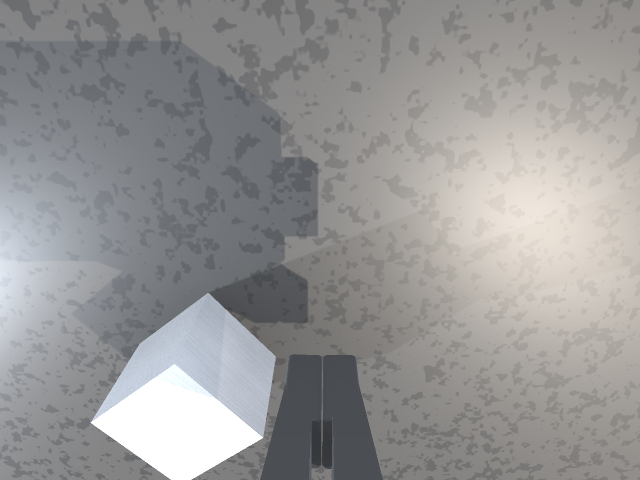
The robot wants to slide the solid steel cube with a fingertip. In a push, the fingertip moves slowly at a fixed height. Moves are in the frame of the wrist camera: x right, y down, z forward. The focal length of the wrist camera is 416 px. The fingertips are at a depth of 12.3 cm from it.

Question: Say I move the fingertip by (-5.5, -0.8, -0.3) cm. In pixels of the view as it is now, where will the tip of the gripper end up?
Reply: (132, 353)

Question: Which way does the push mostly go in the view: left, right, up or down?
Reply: left

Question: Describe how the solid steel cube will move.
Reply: It slides, and turns counterclockwise by about 40° (seen from above).
